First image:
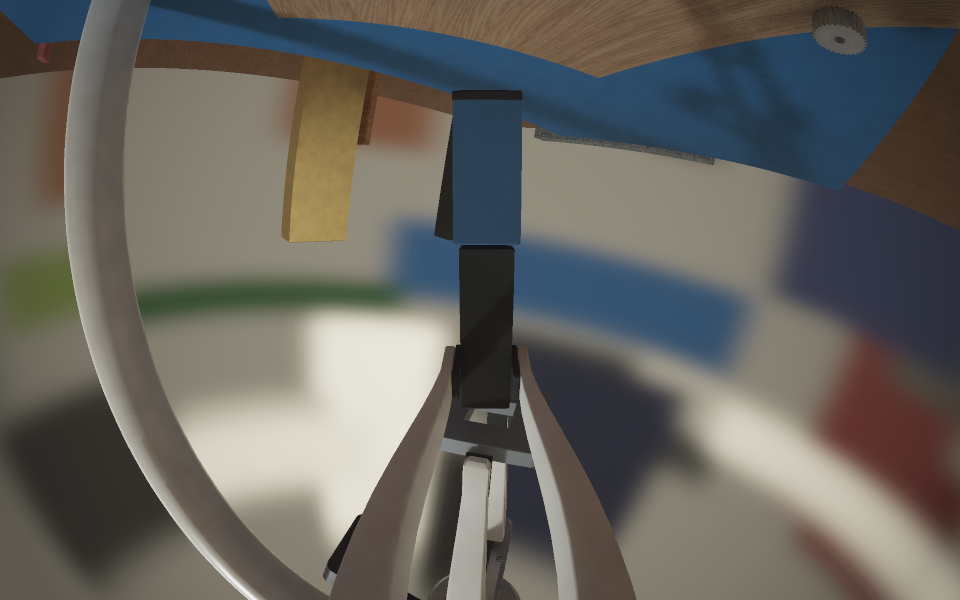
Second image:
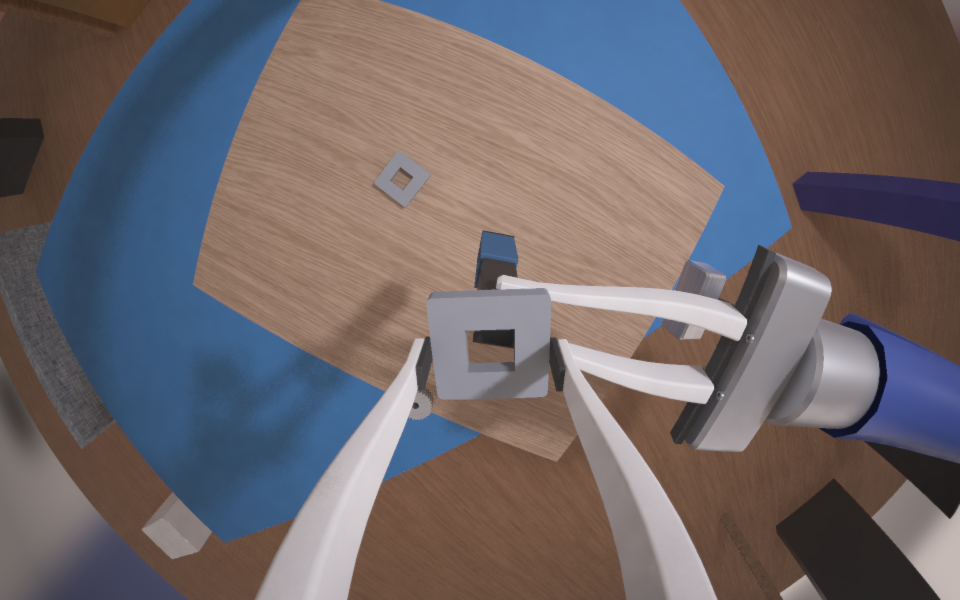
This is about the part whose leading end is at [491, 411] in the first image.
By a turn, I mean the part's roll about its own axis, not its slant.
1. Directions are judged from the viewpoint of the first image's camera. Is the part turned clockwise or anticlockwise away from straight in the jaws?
clockwise
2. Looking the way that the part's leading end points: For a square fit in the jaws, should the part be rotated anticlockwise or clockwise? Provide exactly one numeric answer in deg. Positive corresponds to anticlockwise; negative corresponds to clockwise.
-2
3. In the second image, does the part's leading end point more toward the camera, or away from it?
away
